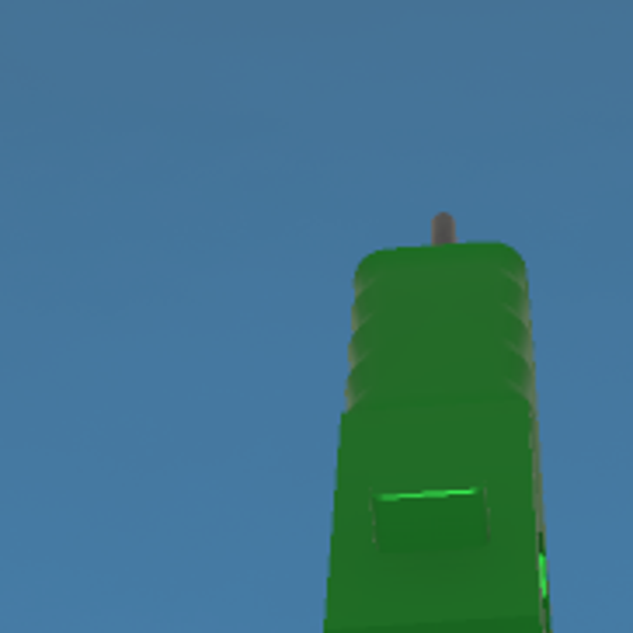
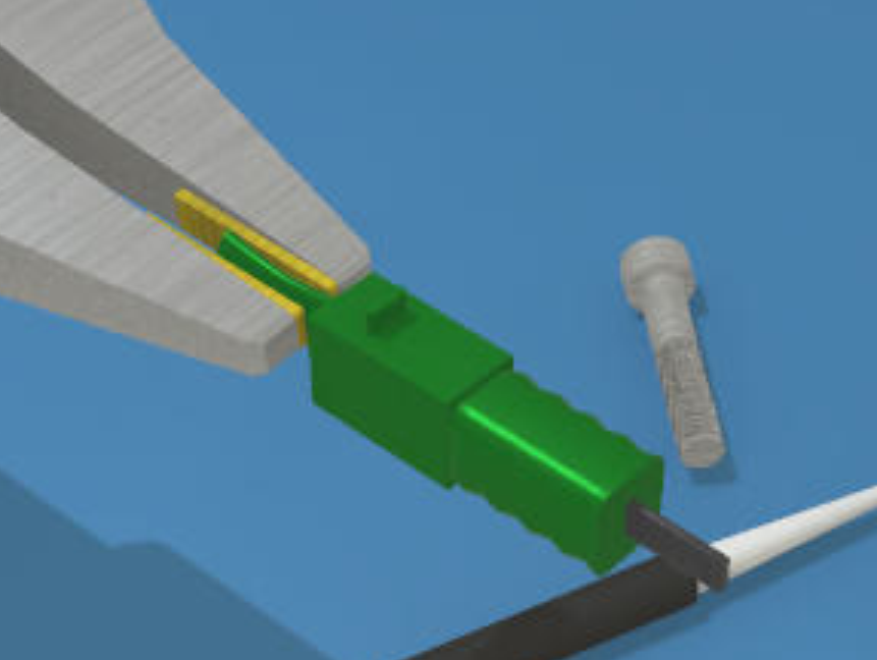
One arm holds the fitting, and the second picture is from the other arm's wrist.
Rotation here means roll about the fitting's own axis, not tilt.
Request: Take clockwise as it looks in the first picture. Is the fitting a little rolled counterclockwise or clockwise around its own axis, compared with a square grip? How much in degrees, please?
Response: counterclockwise, 5°
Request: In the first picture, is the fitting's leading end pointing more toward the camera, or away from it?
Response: away
